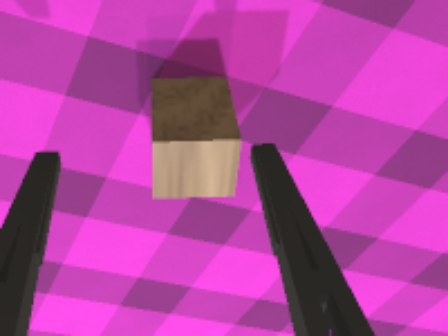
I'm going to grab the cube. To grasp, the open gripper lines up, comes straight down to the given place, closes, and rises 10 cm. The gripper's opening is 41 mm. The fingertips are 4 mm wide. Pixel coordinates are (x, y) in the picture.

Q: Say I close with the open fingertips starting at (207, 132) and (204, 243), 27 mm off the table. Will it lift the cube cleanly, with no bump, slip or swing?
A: No.
